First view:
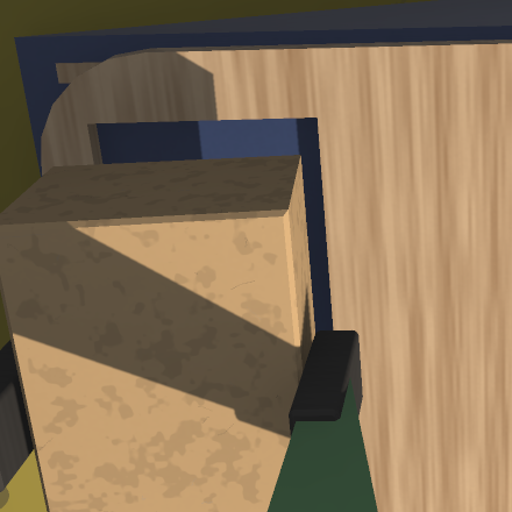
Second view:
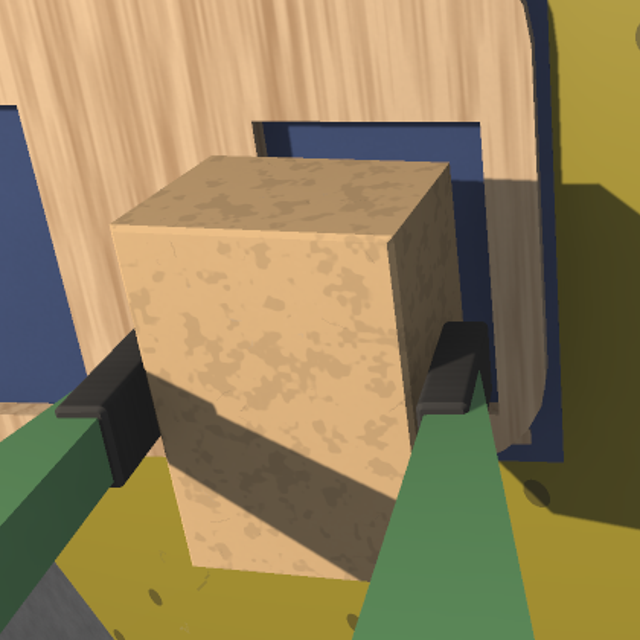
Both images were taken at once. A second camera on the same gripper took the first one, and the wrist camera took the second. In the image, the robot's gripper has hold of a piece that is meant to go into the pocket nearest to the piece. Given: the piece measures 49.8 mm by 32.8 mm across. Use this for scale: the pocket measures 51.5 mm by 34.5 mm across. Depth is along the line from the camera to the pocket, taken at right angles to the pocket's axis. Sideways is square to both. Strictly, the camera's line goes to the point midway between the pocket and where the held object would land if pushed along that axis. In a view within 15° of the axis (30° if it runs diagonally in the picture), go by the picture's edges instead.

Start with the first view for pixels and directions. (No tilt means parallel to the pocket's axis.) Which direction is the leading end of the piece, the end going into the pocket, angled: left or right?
left
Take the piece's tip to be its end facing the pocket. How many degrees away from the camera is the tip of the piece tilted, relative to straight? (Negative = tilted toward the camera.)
2°
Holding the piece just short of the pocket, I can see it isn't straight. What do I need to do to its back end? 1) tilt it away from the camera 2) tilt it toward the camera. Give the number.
1
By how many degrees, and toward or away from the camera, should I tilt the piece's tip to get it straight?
2 degrees, toward the camera.
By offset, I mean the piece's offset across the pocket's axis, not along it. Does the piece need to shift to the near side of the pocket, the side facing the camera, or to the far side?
near
